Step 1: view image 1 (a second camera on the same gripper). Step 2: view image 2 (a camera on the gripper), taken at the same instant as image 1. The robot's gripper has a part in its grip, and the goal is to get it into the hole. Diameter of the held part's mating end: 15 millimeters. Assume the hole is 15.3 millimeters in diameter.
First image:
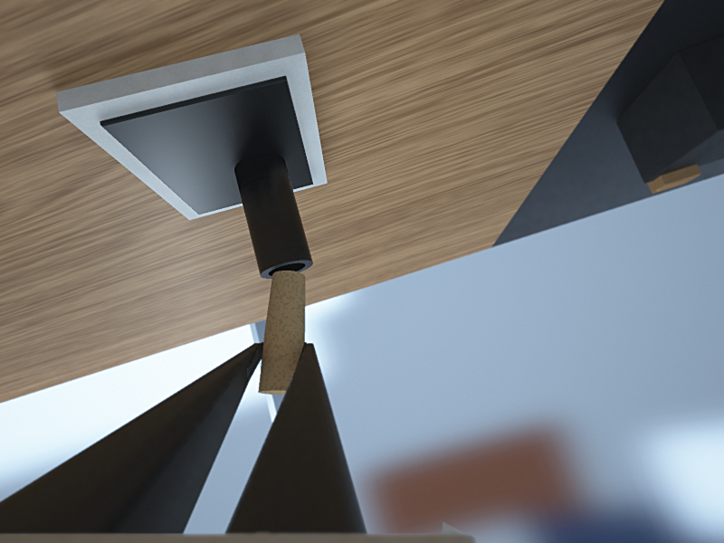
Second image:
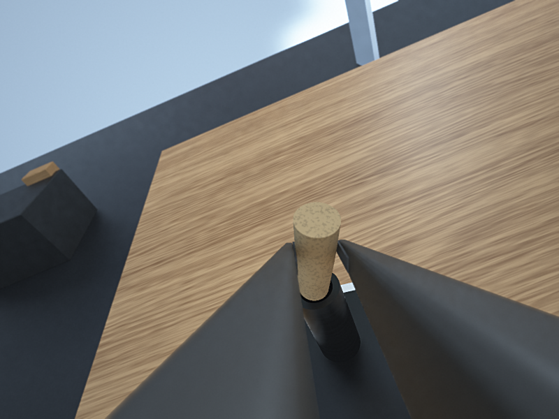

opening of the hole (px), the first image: [287, 269]
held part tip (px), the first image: [289, 276]
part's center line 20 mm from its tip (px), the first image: [285, 325]
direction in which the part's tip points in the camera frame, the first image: [0.00, -0.93, 0.37]
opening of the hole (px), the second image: [315, 288]
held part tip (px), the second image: [313, 286]
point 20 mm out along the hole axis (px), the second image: [302, 258]
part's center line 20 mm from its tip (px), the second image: [314, 260]
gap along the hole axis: 3.3 mm
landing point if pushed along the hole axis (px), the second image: [315, 291]
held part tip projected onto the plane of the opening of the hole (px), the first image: [286, 268]
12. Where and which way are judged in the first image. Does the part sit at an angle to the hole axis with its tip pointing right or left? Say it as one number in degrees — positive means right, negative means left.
17
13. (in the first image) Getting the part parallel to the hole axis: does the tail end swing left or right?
right
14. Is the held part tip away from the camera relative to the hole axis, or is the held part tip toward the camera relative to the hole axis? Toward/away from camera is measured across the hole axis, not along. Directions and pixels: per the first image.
toward
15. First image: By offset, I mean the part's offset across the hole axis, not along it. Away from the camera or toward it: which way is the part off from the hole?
toward
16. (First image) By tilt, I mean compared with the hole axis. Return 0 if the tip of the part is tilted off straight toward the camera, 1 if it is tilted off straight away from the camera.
1
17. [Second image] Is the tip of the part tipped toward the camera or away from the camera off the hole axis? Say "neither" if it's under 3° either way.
away
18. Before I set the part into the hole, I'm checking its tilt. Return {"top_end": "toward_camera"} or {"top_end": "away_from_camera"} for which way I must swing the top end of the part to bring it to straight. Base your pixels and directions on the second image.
{"top_end": "away_from_camera"}
